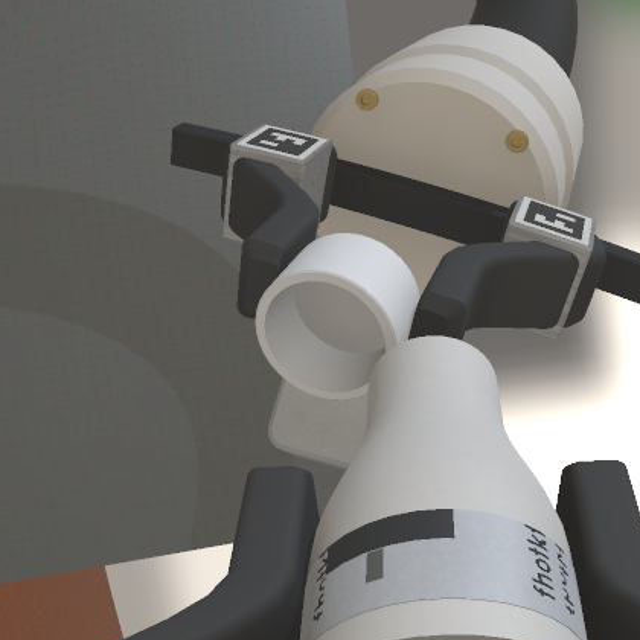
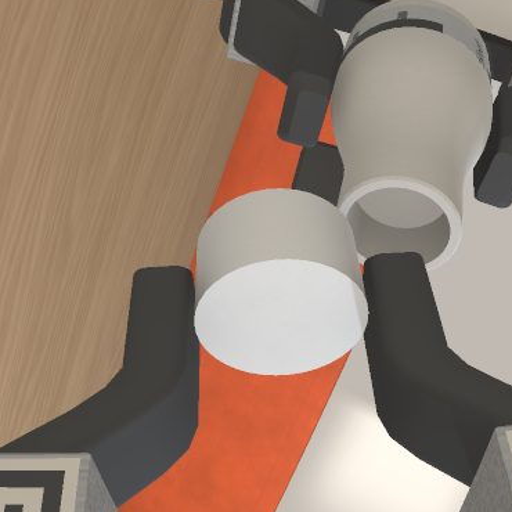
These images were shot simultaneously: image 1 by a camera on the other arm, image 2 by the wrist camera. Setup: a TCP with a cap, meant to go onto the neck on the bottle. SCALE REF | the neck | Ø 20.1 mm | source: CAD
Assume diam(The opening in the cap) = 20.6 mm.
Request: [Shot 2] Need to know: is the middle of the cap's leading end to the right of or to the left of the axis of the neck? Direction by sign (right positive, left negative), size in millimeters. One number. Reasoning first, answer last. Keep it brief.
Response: Leading end at (275, 249), neck at (397, 230)
Gap along the axis ≈ 6.2 mm
Pushed straight on, it lands at (284, 223)
Its miss has a component of 112.2 px left
Scale that way ≈ 6.38 px/mm
Offset = 112.2 / 6.38 = 17.6 mm
Answer: -17.6
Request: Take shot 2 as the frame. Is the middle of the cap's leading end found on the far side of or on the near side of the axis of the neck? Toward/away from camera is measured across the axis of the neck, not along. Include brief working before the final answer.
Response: Leading end at (275, 249), neck at (397, 230)
Gap along the axis ≈ 6.2 mm
Pushed straight on, it lands at (284, 223)
Its miss has a component of 19.1 px to the far side
Scale that way ≈ 4.79 px/mm
Offset = 19.1 / 4.79 = 4.0 mm
Answer: far side
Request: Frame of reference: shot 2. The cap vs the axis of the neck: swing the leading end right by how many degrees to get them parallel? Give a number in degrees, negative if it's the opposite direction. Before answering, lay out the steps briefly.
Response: Leading end at (275, 249)
10 mm back along its center line: (279, 297)
If it were straight, that would be at (261, 296)
The difference has a component of 18.4 px right
At about 6.98 px/mm, that's 18.4 / 6.98 = 2.6 mm
Its tail end leans asin(2.6 / 10) = 15° that way, so its leading end points left
Answer: 15
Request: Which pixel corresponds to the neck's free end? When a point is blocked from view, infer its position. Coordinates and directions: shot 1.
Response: (432, 387)
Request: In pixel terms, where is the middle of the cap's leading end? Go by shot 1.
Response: (323, 338)
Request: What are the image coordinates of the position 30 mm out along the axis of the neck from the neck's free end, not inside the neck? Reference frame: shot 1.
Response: (428, 290)
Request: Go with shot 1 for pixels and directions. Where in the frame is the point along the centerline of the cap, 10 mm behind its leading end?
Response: (344, 309)
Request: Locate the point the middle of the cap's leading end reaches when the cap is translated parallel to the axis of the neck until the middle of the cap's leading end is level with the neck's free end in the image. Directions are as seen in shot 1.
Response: (320, 361)
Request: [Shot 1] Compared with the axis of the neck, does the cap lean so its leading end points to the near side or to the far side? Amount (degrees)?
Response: near side, 2 degrees
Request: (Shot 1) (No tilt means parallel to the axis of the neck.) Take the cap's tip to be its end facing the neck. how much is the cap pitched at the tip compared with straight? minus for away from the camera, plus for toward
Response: +2°
